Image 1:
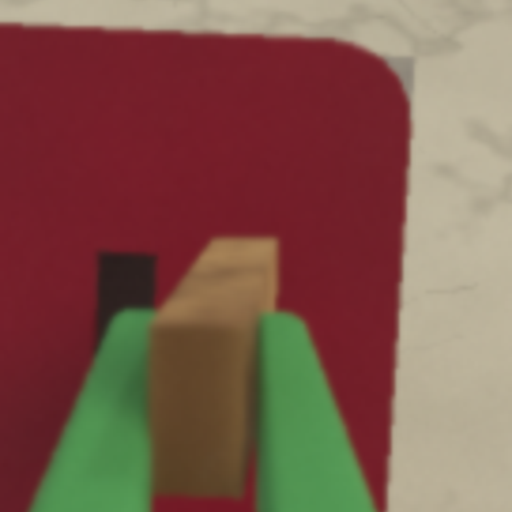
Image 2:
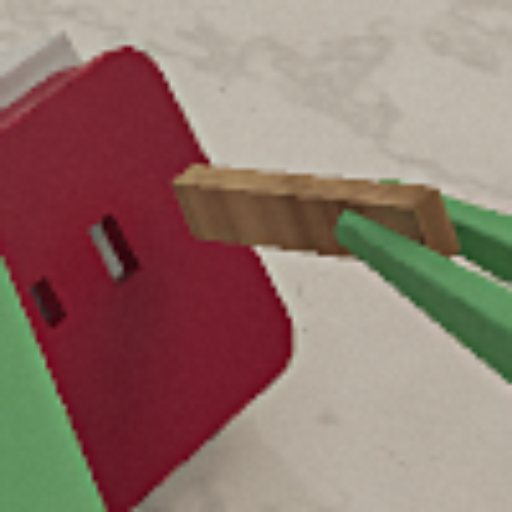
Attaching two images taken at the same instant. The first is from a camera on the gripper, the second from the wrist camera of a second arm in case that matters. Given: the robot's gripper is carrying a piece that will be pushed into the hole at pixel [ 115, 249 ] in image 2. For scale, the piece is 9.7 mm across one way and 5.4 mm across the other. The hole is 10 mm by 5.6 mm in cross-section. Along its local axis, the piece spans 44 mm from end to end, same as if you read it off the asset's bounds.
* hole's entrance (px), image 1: (124, 306)
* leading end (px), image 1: (244, 296)
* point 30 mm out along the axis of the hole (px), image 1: (101, 296)
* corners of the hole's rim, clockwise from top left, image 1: (96, 250), (157, 253), (151, 362), (91, 359)
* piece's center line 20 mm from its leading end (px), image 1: (227, 337)
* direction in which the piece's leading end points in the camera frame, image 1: [0.12, -0.24, 0.96]
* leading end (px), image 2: (194, 201)
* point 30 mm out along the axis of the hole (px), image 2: (261, 228)
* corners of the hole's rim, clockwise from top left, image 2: (88, 230), (111, 211), (141, 268), (118, 287)
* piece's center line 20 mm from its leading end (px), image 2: (297, 212)
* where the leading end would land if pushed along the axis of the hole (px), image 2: (154, 207)
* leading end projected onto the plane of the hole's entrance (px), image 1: (241, 299)
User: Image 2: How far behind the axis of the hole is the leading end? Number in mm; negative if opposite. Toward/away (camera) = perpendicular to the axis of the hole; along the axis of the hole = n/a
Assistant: 9.3
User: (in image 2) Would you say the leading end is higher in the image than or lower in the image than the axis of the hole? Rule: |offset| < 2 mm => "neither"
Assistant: higher
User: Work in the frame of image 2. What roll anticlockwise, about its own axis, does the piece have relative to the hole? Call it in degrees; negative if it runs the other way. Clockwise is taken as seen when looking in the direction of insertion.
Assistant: 1.9
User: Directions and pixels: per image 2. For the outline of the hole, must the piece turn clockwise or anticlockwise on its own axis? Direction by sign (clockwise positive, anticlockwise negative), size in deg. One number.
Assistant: 1.9
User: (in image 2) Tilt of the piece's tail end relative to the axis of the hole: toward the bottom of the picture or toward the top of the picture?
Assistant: down
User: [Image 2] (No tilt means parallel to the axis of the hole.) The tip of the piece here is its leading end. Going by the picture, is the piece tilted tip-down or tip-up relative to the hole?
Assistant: tip-up
